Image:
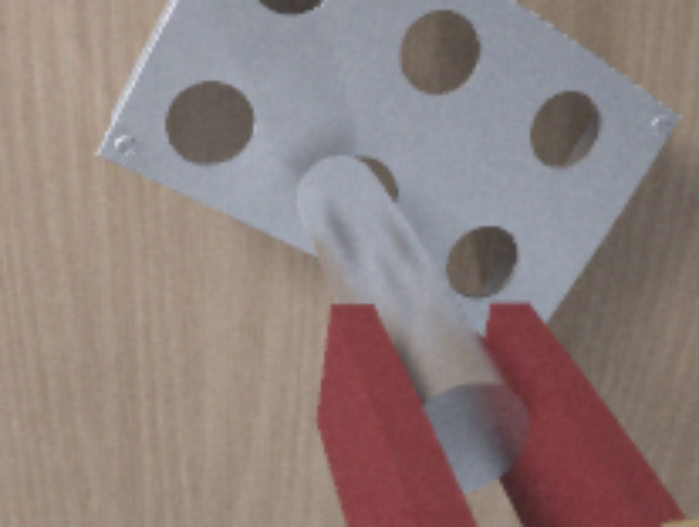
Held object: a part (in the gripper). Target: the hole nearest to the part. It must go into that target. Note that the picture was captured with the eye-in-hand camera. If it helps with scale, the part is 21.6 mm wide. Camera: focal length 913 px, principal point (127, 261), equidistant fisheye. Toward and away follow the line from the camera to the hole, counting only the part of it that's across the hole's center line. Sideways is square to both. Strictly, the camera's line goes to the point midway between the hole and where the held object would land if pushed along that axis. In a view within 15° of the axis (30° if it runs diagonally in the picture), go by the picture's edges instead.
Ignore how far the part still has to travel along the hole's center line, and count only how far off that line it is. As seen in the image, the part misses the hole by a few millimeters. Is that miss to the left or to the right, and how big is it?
To the left, 4 mm
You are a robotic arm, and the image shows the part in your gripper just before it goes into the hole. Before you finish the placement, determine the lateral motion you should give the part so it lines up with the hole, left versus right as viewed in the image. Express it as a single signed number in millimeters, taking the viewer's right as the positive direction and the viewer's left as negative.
+4 mm
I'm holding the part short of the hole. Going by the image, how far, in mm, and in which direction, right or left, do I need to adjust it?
4 mm, right
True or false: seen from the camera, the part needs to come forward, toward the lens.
False
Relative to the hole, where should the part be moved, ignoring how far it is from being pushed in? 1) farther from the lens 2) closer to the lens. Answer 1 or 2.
1
